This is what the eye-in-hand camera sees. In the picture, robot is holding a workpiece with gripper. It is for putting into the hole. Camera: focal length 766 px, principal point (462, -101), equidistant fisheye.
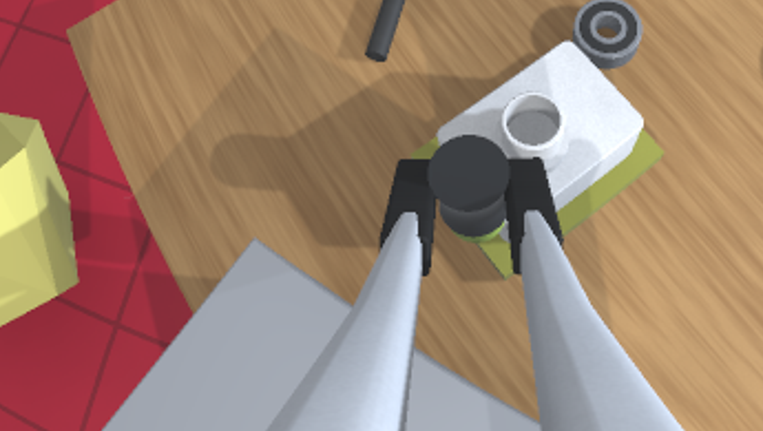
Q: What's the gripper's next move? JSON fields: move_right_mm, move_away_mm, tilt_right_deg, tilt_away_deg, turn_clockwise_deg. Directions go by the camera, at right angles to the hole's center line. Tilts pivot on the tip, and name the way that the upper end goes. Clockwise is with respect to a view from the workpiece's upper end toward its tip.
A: {"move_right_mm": 14.1, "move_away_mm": 27.2, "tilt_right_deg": 0, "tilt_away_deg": 0, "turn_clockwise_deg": 0}
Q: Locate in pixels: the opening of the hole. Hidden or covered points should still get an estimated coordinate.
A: (533, 120)
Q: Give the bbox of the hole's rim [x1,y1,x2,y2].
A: [505, 95, 560, 145]
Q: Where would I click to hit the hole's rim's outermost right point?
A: (560, 119)
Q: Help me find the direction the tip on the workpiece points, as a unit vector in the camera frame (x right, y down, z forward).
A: [0.06, 0.60, 0.80]
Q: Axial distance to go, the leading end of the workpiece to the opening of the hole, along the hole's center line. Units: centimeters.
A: 0.73 cm
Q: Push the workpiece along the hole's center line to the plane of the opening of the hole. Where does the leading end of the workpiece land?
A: (477, 222)
